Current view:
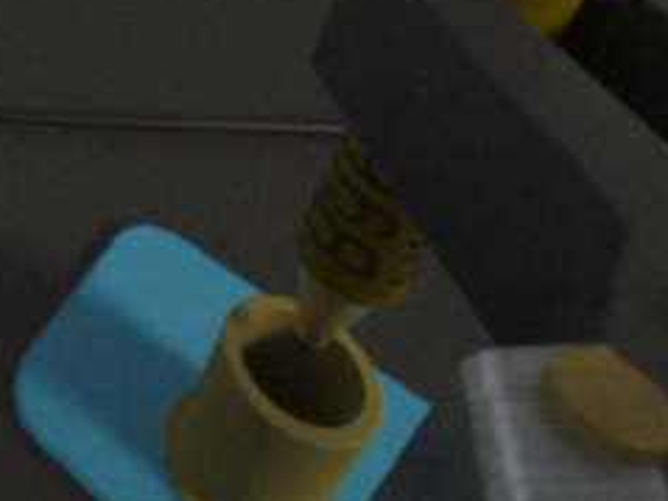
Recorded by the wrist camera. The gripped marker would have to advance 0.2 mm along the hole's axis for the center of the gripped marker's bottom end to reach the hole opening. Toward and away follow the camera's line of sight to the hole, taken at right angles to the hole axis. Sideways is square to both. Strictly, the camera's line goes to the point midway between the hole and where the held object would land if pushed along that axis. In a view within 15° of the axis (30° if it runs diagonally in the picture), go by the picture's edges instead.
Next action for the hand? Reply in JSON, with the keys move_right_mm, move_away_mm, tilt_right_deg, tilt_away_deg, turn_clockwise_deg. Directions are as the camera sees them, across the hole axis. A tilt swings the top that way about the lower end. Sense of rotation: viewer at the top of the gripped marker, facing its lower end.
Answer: {"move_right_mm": 0.6, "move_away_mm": -0.9, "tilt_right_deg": 0, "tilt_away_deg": 0, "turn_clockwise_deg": 0}
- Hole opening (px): (300, 364)
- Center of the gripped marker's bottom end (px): (298, 355)
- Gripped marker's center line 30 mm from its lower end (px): (376, 208)
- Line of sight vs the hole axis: 36°
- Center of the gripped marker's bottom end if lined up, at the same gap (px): (300, 364)
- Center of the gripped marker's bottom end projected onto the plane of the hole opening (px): (298, 356)
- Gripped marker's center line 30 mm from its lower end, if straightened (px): (376, 208)
